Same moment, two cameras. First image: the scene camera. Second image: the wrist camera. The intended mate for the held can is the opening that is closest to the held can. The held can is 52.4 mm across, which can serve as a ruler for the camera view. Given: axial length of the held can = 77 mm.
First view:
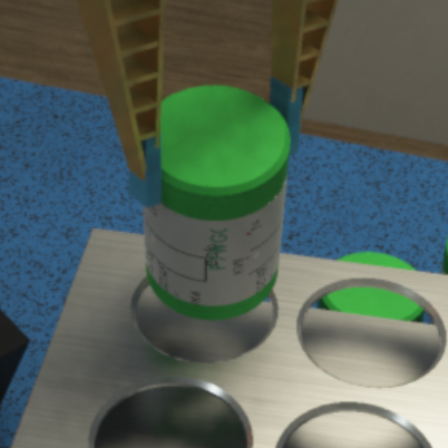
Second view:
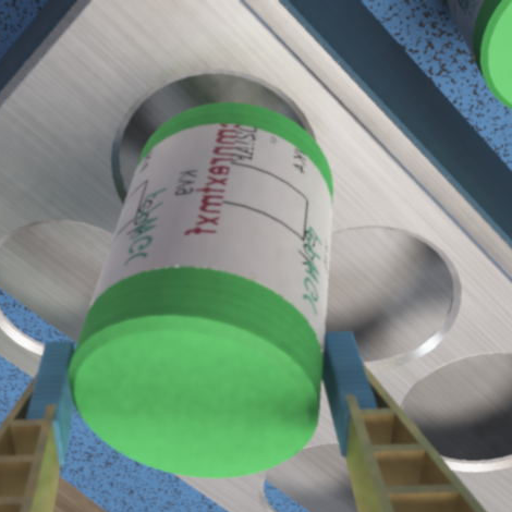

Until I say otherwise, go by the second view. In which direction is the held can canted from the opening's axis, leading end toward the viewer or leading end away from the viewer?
toward
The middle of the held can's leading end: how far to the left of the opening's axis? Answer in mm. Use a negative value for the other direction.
-5.9
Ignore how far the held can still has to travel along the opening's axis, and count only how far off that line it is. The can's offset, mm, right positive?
5.9 mm
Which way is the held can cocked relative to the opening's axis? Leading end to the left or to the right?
right
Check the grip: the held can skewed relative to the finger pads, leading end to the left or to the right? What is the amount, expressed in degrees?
10.1° right
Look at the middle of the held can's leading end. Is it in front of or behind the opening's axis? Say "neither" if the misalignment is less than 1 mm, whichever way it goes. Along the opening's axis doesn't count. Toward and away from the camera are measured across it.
in front
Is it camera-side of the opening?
Yes.
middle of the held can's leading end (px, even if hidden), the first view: [212, 269]
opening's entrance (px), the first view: [204, 307]
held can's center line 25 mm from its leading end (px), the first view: [212, 229]
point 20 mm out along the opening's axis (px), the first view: [205, 271]
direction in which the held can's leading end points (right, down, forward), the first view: [-0.03, 0.61, 0.79]
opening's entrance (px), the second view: [213, 169]
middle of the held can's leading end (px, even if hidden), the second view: [233, 184]
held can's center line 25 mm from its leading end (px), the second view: [221, 245]
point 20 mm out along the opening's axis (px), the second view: [210, 206]
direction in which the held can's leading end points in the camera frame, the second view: [0.18, -0.72, 0.67]
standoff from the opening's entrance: 15.1 mm
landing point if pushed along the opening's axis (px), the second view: [235, 158]
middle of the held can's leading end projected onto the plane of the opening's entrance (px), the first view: [211, 295]
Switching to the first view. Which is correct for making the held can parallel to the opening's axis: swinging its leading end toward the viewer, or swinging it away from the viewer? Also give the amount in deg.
8.6° toward
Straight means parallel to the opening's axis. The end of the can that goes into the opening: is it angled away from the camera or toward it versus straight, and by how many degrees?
Away from the camera, 8.6°
